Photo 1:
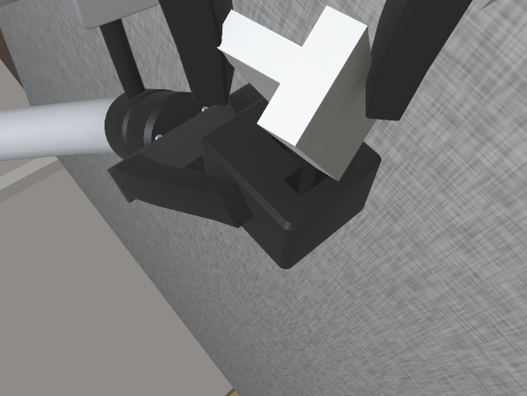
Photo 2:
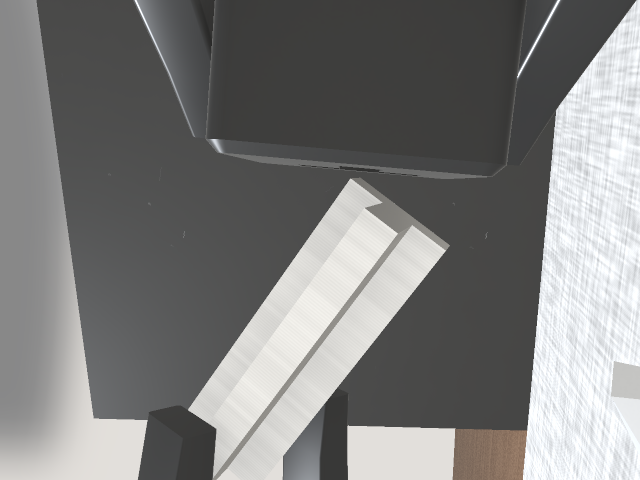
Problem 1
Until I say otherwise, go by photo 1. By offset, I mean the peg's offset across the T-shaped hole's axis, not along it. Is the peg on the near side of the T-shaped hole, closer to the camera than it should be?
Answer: No
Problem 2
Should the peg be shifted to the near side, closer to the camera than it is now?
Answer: Yes
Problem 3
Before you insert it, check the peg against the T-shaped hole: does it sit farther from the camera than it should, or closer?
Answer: Farther
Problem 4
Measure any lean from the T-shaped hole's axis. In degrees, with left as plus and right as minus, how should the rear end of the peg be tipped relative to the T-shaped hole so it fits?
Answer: -10.3°
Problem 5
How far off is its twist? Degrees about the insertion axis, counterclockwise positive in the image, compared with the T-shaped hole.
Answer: +13.8
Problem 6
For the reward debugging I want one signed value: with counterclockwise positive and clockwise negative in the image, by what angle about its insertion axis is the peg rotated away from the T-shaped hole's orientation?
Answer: 13.8°
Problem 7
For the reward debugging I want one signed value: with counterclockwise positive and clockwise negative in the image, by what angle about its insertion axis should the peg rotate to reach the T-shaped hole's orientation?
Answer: -13.8°
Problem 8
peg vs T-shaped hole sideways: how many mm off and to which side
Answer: 7.7 mm, right
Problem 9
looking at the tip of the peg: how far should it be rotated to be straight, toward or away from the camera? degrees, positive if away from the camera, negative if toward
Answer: -29.9°
